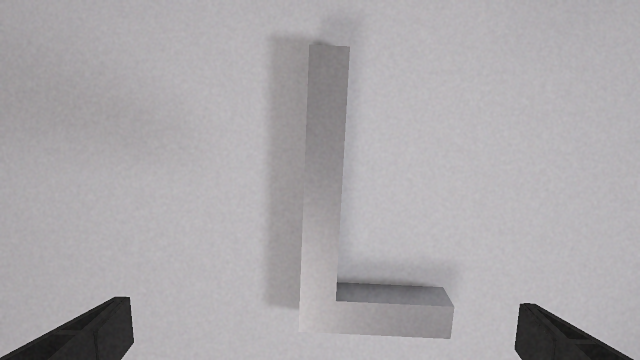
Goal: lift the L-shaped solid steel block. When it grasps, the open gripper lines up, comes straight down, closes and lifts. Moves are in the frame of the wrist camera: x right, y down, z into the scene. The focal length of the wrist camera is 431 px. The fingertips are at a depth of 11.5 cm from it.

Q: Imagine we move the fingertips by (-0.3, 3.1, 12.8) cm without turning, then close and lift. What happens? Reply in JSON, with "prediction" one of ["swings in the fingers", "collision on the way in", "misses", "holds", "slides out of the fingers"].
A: {"prediction": "collision on the way in"}
